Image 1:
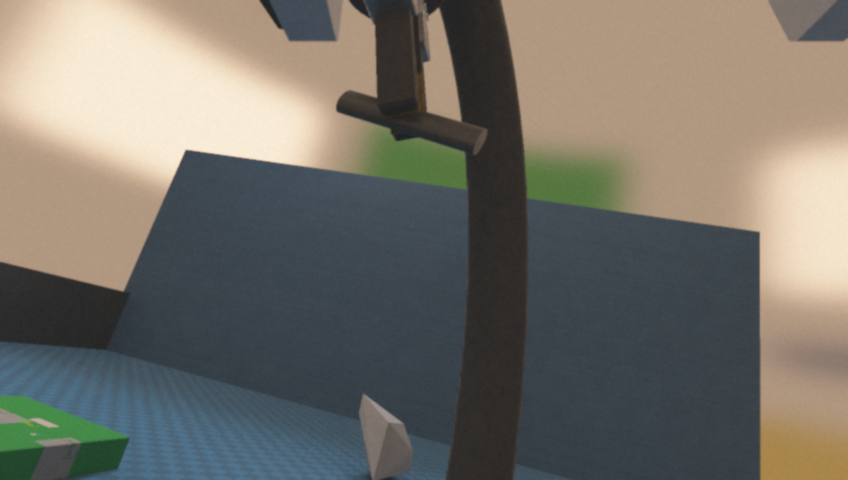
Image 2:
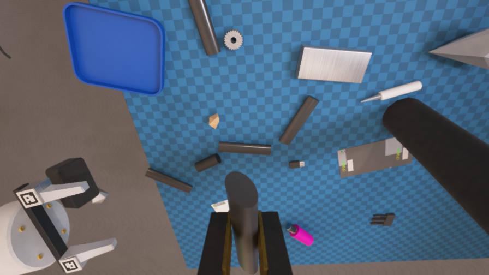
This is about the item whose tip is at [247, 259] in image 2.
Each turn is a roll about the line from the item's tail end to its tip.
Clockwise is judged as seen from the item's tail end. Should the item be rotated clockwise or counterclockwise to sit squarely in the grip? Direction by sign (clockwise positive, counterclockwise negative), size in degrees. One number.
28.7
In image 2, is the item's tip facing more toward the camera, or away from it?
away
